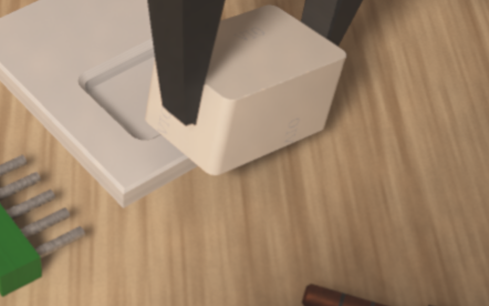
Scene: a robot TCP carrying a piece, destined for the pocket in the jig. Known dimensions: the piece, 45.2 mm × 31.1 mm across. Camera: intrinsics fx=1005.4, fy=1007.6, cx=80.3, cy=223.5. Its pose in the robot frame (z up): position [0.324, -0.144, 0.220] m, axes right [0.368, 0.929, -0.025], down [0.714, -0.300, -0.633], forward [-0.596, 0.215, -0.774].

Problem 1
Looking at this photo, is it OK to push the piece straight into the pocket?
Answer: Not yet. Tilt the piece's top 5 degrees left and 9 degrees towards the camera, pivoting on its lower end. Move the piece 20 mm left and 23 mm away from the camera. Then slide it straight in.
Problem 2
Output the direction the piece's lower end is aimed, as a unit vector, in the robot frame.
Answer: [0.10, -0.15, -0.98]
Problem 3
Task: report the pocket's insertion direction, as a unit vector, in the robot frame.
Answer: [0.00, 0.00, -1.00]
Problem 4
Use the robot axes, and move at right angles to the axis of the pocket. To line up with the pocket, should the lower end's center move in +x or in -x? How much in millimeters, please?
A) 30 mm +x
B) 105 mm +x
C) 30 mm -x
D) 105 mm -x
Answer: C
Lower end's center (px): [235, 122]
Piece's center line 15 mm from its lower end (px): [245, 79]
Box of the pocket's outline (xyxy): [80, 21, 260, 138]
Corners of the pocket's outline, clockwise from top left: [80, 79], [195, 21], [260, 74], [142, 138]
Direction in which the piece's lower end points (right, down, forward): [-0.08, 0.74, 0.67]
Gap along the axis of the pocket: 6 mm
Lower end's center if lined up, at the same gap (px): [171, 62]
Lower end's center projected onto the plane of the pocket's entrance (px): [233, 136]
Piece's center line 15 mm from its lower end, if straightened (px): [240, 84]
